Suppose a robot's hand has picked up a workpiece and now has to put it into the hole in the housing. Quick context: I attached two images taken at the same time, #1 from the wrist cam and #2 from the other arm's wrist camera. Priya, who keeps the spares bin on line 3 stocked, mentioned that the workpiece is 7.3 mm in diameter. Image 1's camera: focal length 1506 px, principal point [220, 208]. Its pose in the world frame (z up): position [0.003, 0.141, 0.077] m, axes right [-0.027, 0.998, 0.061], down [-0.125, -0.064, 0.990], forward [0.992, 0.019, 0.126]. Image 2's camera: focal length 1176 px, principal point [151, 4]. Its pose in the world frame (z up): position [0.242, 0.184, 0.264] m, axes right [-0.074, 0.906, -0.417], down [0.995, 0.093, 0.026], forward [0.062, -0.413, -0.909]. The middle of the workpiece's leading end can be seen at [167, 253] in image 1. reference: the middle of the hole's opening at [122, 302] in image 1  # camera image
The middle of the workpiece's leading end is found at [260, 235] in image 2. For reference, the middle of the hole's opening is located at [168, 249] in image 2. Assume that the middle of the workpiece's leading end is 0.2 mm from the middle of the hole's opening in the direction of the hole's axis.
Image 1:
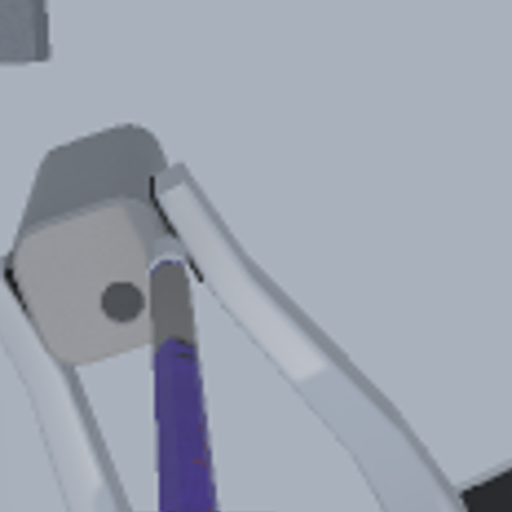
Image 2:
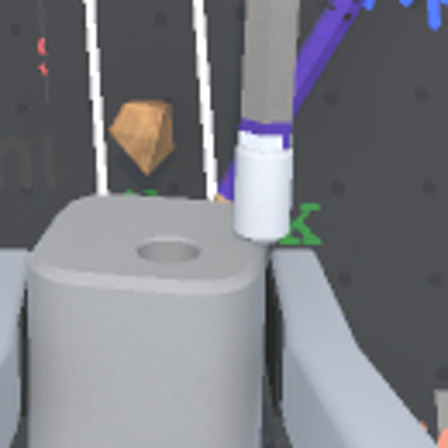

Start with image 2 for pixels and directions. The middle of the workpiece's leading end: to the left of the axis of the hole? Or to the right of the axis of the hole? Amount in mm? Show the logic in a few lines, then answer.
Leading end at [260, 235], hole at [168, 249]
Gap along the axis ≈ 0.2 mm
Pushed straight in, it lands at [260, 237]
Its miss has a component of 91.5 px to the right
Scale that way ≈ 7.79 px/mm
Offset = 91.5 / 7.79 = 11.7 mm
=> Right, 11.7 mm

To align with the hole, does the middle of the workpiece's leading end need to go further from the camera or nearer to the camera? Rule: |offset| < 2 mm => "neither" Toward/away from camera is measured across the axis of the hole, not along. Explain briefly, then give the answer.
Image 2: leading end at [260, 235], hole at [168, 249]
Image 1: leading end at [167, 253], hole at [122, 302]
Let g be the gap along the axis, d the offset away from image 2's camera, and s the offset to the right in image 2
s ≈ 11.8 mm
In image 2 it looks 2.0 mm out along the axis: 0.92 g + 0.39 d - 0.02 s = 2.0
In image 1 it looks -9.6 mm out along the axis: 0.33 g - 0.82 d - 0.47 s = -9.6
Solving: g = 0.3 mm, d = 5.1 mm
=> Nearer
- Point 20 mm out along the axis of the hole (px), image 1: [119, 339]
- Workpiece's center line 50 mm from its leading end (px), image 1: [175, 350]
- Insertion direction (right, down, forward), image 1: [-0.04, -0.27, 0.96]
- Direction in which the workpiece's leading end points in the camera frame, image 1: [-0.06, -0.27, 0.96]
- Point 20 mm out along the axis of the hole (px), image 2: [170, 97]
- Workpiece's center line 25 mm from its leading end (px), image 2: [270, 49]
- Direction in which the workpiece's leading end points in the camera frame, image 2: [-0.03, 0.98, 0.21]
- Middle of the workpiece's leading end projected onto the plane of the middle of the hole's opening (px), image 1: [167, 253]
